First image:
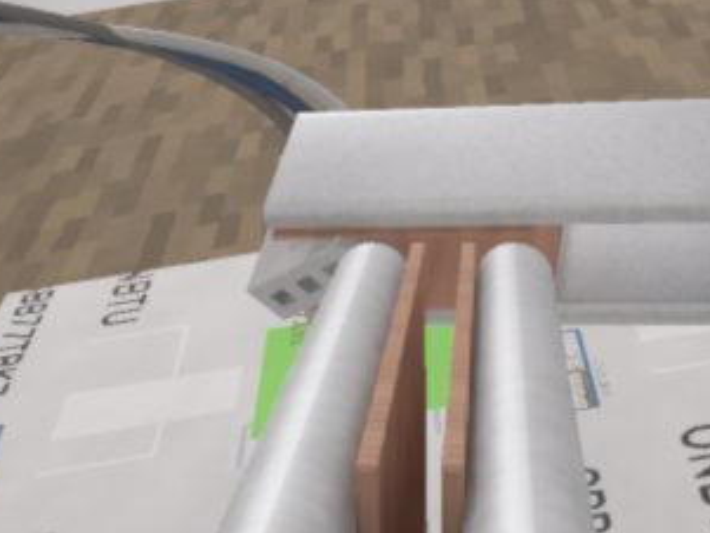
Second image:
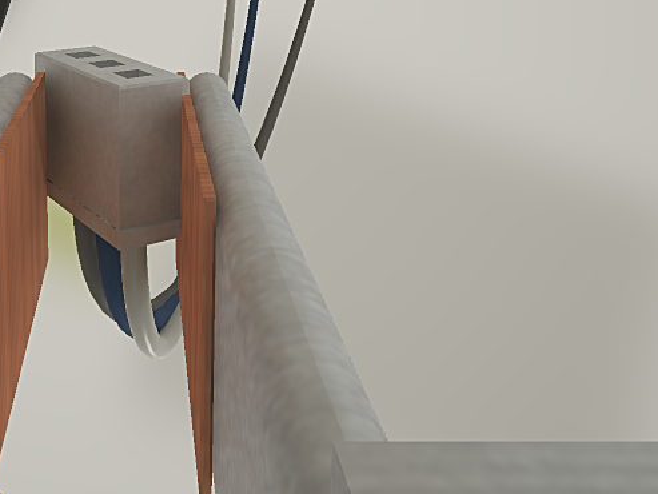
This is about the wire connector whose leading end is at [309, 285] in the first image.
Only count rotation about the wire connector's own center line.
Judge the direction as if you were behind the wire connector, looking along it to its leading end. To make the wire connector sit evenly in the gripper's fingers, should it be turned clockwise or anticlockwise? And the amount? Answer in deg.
Anticlockwise, 31 degrees
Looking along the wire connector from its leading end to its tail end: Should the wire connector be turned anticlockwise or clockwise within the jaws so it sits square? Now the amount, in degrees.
Clockwise, 31 degrees
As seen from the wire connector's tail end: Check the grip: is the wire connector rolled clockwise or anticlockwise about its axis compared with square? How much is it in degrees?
Clockwise, 31 degrees
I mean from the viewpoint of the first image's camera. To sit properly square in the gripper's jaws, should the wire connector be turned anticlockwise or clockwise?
Clockwise
